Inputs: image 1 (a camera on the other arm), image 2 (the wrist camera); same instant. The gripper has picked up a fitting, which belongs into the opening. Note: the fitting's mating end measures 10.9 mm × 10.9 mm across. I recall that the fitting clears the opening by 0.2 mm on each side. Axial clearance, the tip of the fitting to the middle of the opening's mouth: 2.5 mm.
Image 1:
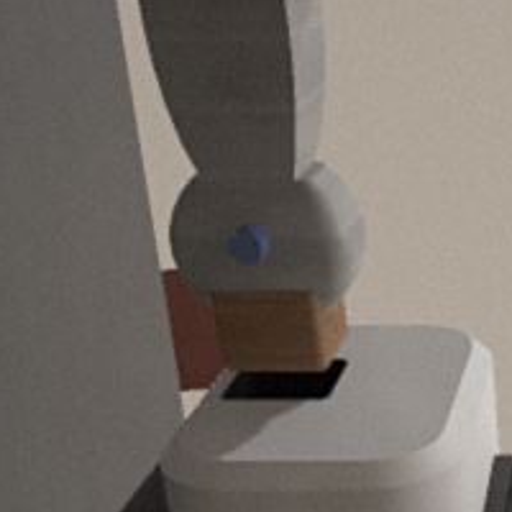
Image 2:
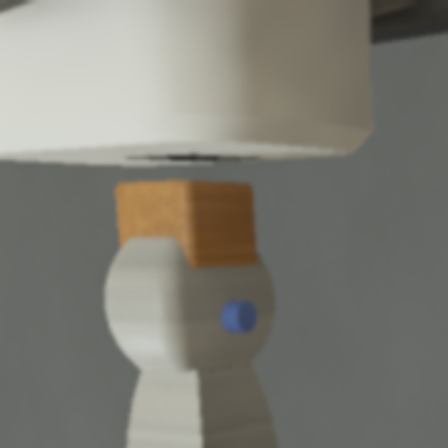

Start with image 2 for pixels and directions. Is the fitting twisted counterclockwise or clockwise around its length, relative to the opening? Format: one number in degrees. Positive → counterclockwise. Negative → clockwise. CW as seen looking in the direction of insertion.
-1.2
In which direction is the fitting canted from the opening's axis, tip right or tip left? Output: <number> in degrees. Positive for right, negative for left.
0.0
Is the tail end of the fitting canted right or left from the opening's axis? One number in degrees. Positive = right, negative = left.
0.0
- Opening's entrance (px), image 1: [286, 379]
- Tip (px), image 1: [288, 352]
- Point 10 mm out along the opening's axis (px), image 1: [272, 289]
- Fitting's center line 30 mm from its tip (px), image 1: [242, 57]
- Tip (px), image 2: [184, 183]
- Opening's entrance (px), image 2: [194, 158]
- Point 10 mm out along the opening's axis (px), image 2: [200, 255]
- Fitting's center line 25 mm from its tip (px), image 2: [201, 416]
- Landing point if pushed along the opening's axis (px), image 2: [182, 158]
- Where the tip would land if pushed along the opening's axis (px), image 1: [291, 373]
